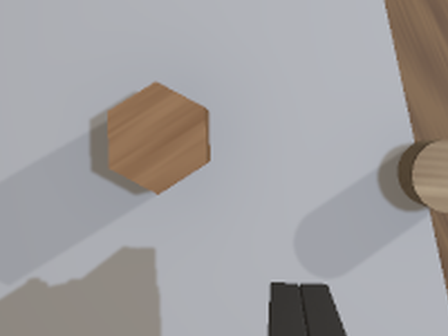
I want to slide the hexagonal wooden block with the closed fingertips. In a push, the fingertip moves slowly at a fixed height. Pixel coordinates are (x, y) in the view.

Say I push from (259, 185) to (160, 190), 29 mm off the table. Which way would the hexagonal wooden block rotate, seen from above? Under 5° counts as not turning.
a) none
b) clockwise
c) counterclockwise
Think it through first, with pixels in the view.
In the view, it goes mostly left.
The center of mass is at (162, 137).
The push's line passes below the center of mass.
Pushing left, below the center of mass, turns it clockwise.
Answer: b
